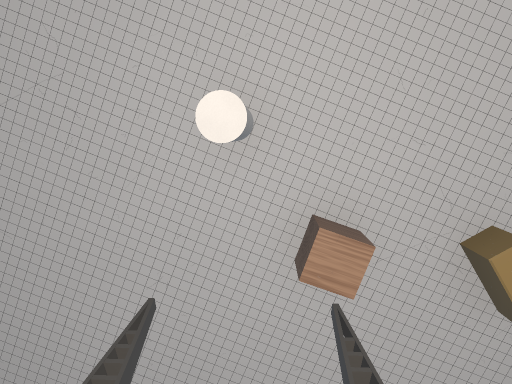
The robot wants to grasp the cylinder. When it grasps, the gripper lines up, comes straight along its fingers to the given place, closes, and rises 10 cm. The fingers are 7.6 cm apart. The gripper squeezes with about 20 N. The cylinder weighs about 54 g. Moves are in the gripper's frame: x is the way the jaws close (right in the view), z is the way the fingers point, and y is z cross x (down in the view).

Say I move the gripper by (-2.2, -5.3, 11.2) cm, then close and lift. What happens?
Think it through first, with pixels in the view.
Open fingertips: (161, 109) and (279, 110)
Their height above the table: 6.2 cm
Way in: clear.
The fingers overlap it by 2.6 cm from their tips.
Width at the pads: 3.0 cm
Once gripped, the pads press on it head-on.
Weight: about 54 g
Center of mass: (229, 120)
The pads can hold that.
Answer: It's held firmly, and lifts cleanly.

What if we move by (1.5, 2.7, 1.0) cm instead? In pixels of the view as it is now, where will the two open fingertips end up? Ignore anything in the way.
(197, 328) and (352, 333)

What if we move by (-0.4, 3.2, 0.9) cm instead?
(162, 333) and (314, 338)
